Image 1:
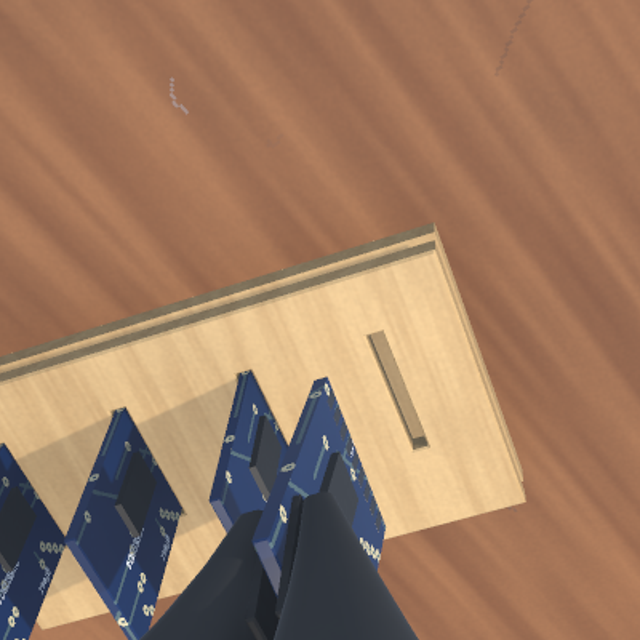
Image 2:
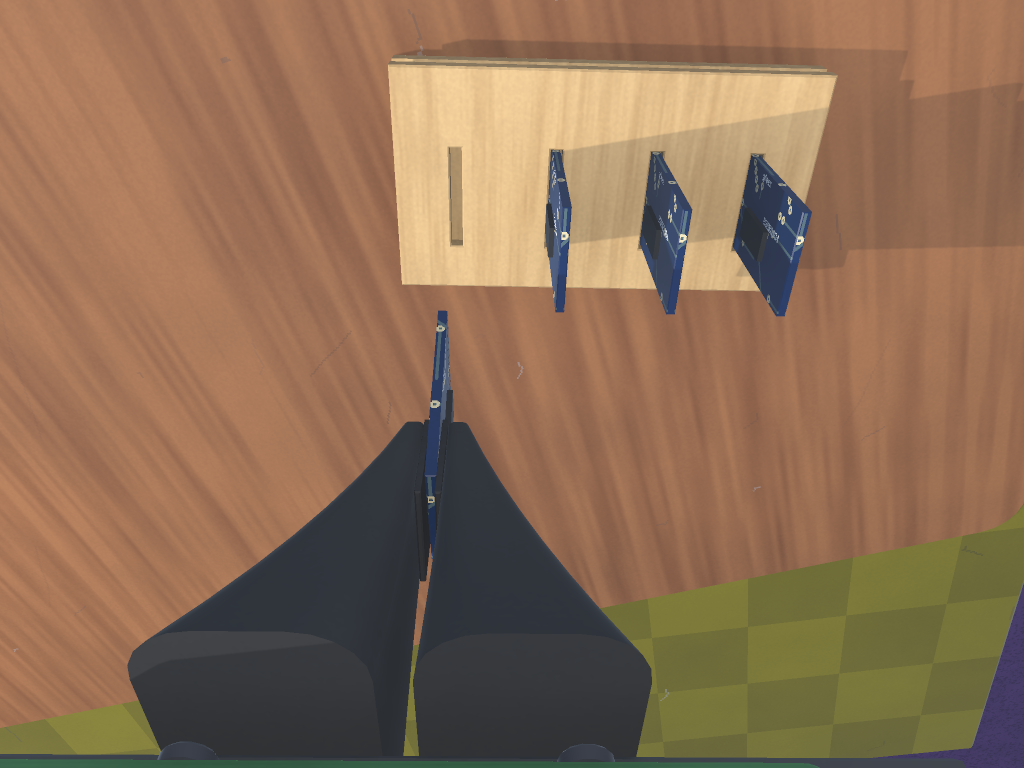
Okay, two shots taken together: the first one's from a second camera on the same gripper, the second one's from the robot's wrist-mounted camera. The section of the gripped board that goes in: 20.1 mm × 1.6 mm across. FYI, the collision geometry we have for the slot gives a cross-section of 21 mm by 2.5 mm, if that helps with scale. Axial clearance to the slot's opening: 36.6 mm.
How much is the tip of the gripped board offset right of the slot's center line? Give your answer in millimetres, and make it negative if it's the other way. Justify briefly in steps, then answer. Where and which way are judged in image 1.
Tip at x=351, y=454, slot at x=397, y=393
Gap along the axis ≈ 36.6 mm
Pushed straight in, it lands at x=364, y=305
Its miss has a component of 38.5 px left
Scale that way ≈ 6.94 px/mm
Offset = 38.5 / 6.94 = 5.5 mm
Answer: -5.5

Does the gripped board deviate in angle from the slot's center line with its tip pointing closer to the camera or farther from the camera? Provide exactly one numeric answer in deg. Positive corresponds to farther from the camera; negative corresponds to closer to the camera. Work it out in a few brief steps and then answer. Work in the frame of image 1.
Tip at x=351, y=454
10 mm back along its center line: x=340, y=495
If it were straight, that would be at x=346, y=507
The difference has a component of 10.7 px closer to the camera
At about 7.36 px/mm, that's 10.7 / 7.36 = 1.5 mm
Its rear end leans asin(1.5 / 10) = 9° that way, so its tip points farther from the camera
Answer: 9

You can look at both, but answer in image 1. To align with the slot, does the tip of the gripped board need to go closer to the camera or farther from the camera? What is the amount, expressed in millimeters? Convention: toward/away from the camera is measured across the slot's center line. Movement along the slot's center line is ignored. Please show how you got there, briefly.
Image 1: tip at x=351, y=454, slot at x=397, y=393
Image 2: tip at x=444, y=354, slot at x=456, y=198
Let g be the gap along the axis, d the offset away from image 1's camera, and s the offset to the right in image 1
s ≈ -5.6 mm
In image 1 it looks 7.2 mm out along the axis: 0.53 g + 0.85 d + 0.03 s = 7.2
In image 2 it looks 26.9 mm out along the axis: 0.35 g - 0.91 d - 0.22 s = 26.9
Solving: g = 36.6 mm, d = -14.1 mm
Answer: Farther, 14.1 mm

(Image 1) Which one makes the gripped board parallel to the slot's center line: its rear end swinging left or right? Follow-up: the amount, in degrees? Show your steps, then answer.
Tip at x=351, y=454
10 mm back along its center line: x=340, y=495
If it were straight, that would be at x=346, y=507
The difference has a component of 7.3 px left
At about 9.27 px/mm, that's 7.3 / 9.27 = 0.8 mm
Its rear end leans asin(0.8 / 10) = 5° that way, so its tip points right
Answer: Right, 5°

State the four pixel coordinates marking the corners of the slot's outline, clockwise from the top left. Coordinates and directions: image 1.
x=365, y=336, x=381, y=332, x=428, y=446, x=412, y=451

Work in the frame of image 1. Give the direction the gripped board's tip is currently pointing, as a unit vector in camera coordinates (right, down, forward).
[0.06, -0.43, 0.90]

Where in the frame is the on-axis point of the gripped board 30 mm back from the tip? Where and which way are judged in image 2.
x=436, y=487

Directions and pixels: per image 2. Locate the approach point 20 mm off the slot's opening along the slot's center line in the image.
x=450, y=237

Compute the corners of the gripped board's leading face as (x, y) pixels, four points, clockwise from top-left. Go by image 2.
x=438, y=309, x=447, y=310, x=451, y=394, x=442, y=394

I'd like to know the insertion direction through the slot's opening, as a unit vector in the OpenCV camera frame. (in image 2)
[-0.01, -0.56, 0.83]

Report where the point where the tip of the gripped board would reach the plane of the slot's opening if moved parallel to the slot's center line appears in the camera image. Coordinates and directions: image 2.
x=456, y=266
